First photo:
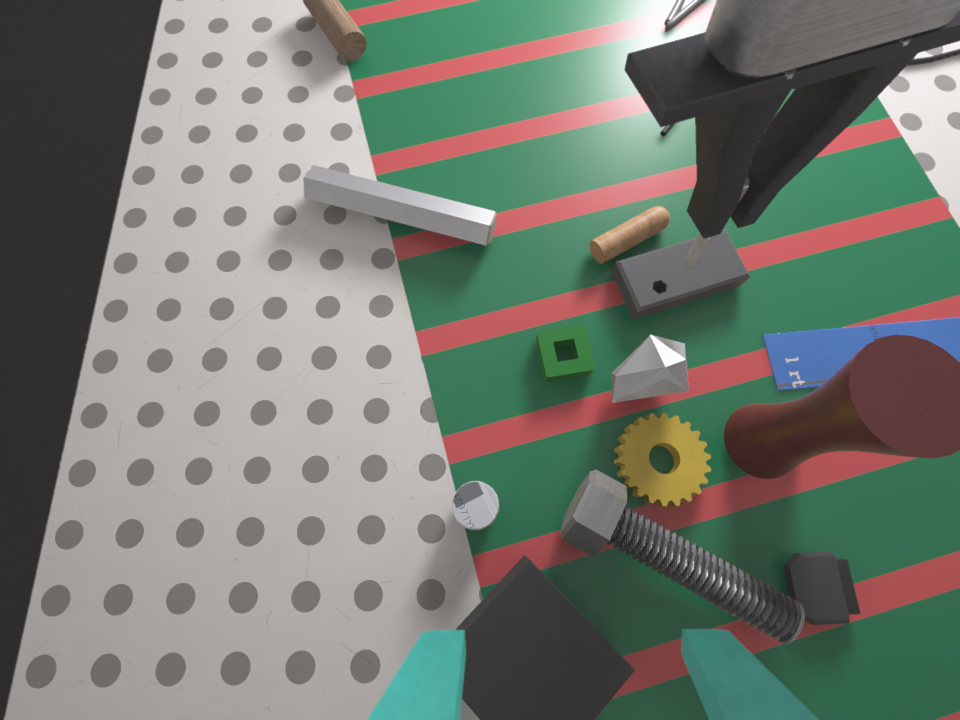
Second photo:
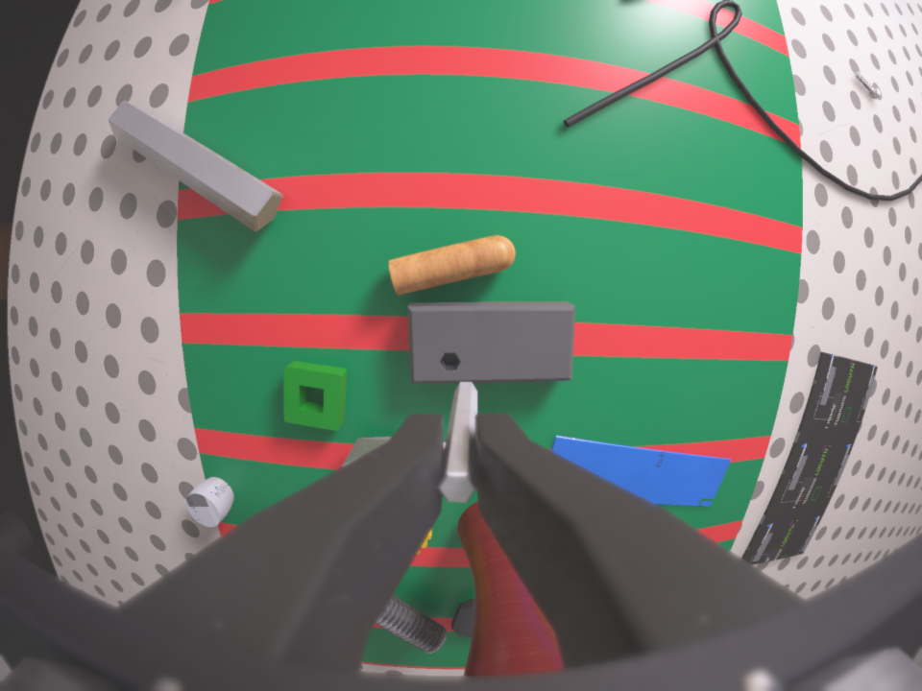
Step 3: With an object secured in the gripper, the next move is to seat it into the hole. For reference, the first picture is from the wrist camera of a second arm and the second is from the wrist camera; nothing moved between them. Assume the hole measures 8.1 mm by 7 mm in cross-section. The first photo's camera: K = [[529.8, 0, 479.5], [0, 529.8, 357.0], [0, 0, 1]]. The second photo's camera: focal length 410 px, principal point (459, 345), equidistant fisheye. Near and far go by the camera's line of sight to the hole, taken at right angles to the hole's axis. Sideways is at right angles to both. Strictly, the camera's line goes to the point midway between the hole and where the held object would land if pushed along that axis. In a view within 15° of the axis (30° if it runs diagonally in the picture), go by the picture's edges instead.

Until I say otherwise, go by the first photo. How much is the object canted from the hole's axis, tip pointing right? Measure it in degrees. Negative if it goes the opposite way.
+4

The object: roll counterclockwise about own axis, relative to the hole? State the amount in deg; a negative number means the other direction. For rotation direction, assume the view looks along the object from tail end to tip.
0

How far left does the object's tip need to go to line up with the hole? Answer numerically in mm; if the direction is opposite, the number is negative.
+5.1

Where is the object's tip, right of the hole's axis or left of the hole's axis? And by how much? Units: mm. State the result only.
5.1 mm right
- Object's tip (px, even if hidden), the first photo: (689, 264)
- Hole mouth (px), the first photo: (659, 286)
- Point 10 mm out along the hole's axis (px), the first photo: (666, 278)
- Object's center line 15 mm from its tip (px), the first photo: (699, 248)
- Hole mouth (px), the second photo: (449, 362)
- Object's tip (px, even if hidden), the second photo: (466, 390)
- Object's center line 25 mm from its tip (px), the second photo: (463, 416)
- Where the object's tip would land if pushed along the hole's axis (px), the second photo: (463, 368)
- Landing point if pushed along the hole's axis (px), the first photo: (671, 288)

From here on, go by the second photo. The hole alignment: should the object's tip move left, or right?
Left

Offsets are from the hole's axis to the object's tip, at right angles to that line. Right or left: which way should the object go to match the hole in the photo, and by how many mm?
Left, 5.2 mm
